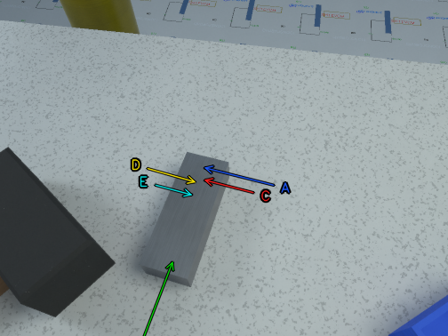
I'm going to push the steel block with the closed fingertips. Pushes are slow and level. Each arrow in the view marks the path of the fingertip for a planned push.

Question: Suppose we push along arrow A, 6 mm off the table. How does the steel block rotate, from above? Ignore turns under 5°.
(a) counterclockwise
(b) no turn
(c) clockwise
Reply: a
